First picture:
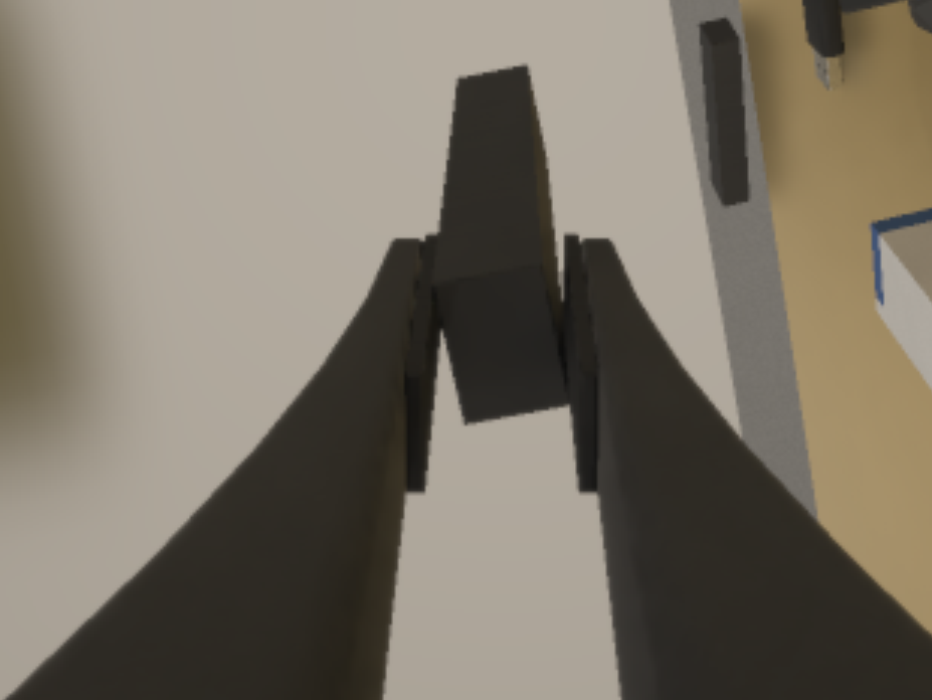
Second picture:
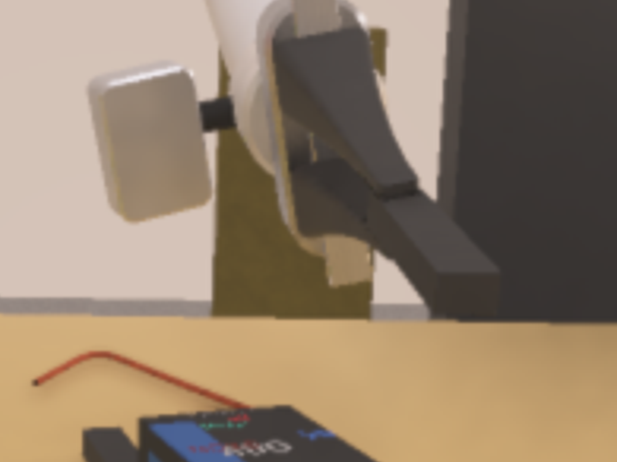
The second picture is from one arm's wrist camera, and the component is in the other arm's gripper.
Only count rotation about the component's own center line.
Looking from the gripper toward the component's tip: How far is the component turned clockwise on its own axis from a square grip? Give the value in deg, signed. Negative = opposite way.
-11
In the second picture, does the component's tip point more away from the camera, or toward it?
toward
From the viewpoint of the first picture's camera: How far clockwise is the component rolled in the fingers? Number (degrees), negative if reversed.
-11
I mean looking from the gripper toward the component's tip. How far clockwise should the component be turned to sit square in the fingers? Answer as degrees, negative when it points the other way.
11
